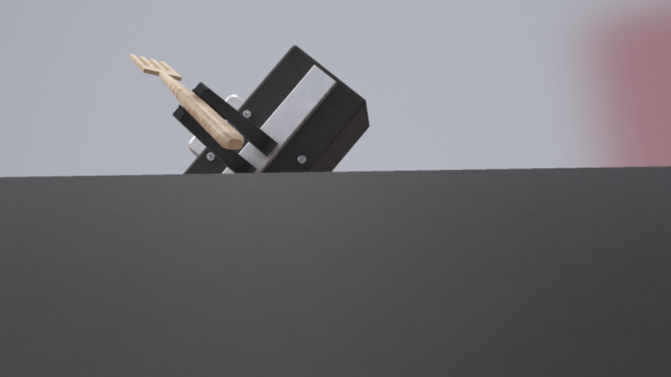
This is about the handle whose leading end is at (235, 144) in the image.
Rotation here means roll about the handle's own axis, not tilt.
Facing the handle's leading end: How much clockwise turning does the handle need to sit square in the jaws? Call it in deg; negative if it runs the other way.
28
